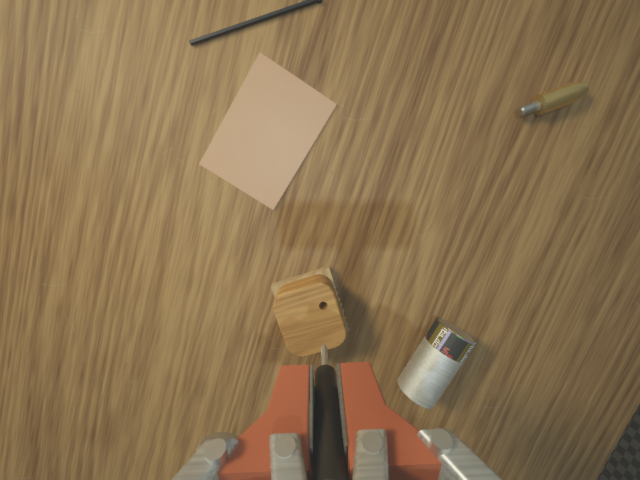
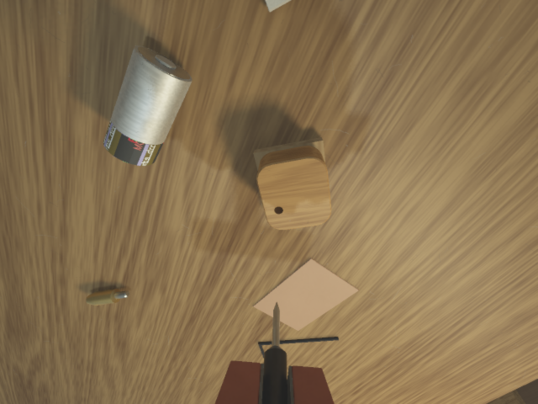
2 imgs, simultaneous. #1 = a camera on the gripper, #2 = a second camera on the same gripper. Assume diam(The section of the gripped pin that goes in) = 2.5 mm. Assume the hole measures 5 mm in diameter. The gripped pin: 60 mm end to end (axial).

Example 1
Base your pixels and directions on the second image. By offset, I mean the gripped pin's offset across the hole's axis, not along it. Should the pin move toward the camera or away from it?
toward
